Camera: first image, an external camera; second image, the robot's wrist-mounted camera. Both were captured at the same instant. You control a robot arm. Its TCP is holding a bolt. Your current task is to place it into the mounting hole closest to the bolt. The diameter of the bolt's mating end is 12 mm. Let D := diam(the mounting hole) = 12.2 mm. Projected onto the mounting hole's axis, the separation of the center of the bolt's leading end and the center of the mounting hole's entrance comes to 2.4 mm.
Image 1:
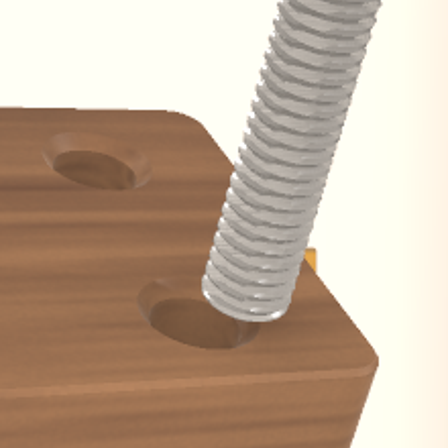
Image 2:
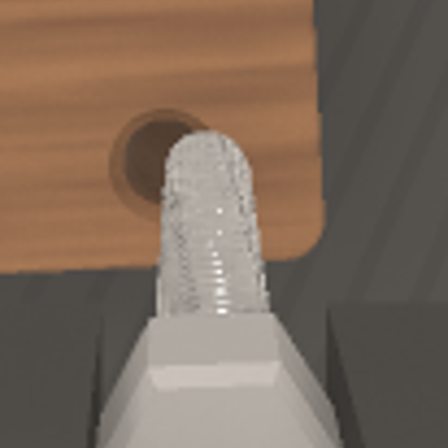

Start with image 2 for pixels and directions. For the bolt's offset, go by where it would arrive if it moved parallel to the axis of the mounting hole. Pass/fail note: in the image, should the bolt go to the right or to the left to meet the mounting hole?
To the left

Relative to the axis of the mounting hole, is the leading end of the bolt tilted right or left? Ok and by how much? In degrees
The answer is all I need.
0.9° right
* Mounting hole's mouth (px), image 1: (198, 312)
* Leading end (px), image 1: (244, 297)
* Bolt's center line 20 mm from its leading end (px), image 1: (282, 165)
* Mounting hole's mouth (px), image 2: (165, 166)
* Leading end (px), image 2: (206, 172)
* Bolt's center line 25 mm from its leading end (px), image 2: (209, 241)
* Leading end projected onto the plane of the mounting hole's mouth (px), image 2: (206, 166)
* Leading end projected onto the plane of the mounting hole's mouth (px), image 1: (239, 312)
